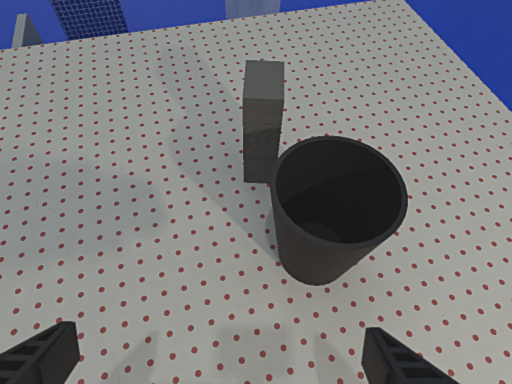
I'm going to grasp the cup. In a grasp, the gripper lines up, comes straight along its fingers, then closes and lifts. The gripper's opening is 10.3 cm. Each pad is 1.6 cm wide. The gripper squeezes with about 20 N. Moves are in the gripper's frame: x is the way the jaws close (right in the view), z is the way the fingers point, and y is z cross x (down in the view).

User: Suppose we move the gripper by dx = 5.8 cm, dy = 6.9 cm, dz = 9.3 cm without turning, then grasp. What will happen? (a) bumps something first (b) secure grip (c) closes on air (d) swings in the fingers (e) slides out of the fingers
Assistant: c

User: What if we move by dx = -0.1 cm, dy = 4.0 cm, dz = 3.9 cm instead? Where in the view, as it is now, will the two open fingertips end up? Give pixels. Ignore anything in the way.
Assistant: (123, 353) and (329, 357)

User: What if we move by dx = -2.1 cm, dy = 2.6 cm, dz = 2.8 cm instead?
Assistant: (68, 345) and (292, 349)

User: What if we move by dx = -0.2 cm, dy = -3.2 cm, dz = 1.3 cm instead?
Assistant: (80, 242) and (357, 248)

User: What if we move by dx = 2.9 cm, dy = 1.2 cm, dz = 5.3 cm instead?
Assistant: (186, 290) and (385, 294)

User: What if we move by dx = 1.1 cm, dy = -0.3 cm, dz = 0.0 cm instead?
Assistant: (108, 333) and (394, 339)

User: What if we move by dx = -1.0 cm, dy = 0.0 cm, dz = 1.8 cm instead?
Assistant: (76, 308) and (326, 313)

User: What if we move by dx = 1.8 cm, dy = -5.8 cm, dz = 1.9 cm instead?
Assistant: (134, 172) and (414, 178)

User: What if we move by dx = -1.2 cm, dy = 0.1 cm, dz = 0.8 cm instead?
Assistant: (56, 326) and (325, 331)
